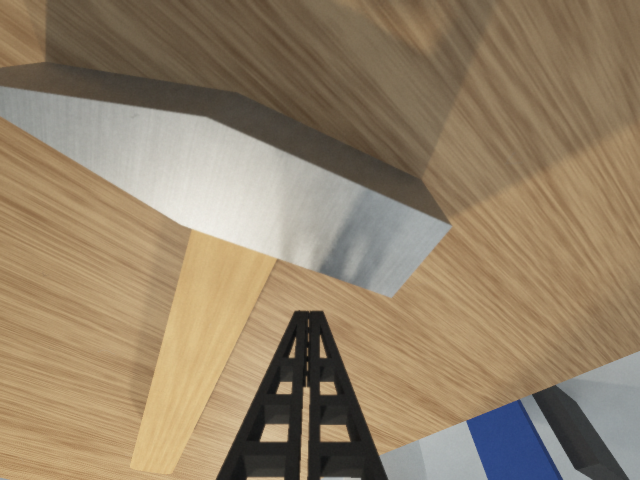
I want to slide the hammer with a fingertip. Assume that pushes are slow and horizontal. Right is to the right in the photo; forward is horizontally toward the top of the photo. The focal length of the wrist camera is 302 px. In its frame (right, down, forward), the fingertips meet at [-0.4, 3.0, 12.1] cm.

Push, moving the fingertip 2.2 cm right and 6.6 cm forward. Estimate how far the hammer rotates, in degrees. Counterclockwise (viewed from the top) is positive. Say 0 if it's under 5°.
35

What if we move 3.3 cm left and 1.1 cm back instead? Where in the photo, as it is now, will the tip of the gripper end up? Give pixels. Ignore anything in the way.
[231, 331]

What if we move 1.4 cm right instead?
[344, 313]
